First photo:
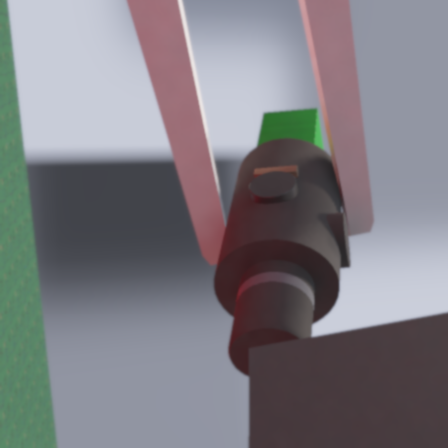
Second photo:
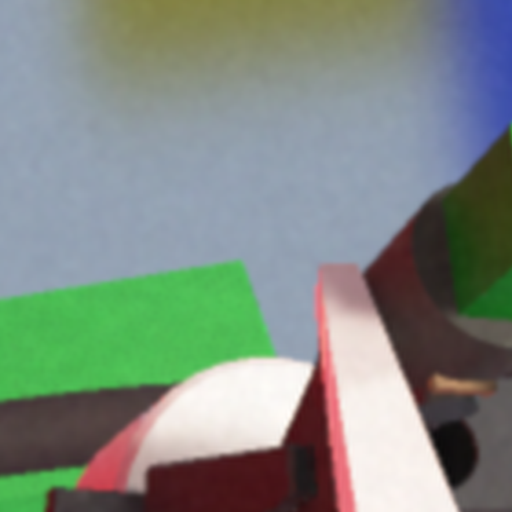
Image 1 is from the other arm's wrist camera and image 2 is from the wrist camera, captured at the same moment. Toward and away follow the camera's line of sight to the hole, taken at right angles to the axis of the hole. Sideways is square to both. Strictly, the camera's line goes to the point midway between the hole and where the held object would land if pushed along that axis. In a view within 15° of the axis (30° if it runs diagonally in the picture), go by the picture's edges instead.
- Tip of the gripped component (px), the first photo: (269, 355)
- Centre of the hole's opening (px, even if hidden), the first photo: (375, 383)
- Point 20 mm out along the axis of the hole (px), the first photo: (355, 292)
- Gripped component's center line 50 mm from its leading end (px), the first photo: (292, 164)
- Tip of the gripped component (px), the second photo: (351, 395)
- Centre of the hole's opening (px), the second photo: (430, 444)
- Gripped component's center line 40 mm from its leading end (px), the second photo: (482, 275)
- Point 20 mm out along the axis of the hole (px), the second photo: (471, 382)
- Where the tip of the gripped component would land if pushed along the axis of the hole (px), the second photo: (333, 430)
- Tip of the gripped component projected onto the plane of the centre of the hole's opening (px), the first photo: (271, 415)

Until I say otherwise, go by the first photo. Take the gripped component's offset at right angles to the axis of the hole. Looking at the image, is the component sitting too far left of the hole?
Yes

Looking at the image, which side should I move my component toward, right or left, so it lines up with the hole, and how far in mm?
Right, 14 mm

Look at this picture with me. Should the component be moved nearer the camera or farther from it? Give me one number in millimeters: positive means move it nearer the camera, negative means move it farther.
+3 mm

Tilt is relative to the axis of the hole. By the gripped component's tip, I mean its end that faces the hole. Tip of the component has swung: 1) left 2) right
1

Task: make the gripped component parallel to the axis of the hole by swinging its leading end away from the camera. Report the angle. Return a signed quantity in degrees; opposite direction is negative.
-6

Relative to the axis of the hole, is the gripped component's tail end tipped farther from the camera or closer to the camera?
Closer

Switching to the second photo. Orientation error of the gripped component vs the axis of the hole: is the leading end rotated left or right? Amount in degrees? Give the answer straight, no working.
Left, 9°
